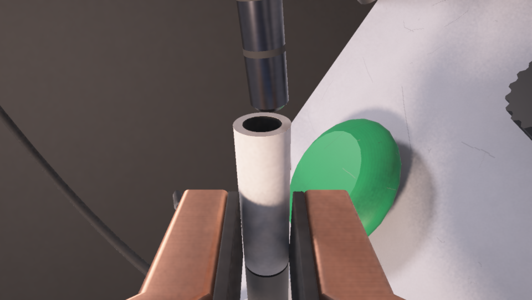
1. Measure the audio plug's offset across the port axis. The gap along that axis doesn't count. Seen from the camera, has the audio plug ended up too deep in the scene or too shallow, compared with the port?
Too deep
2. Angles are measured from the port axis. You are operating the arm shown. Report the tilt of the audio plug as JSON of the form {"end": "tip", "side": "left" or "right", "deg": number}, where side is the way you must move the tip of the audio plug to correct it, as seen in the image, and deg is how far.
{"end": "tip", "side": "left", "deg": 4}
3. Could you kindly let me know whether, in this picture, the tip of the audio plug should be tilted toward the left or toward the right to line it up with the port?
The tip should be tilted toward the left.
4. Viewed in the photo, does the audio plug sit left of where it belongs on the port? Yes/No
No
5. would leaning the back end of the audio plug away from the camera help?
yes
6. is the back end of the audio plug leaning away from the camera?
no
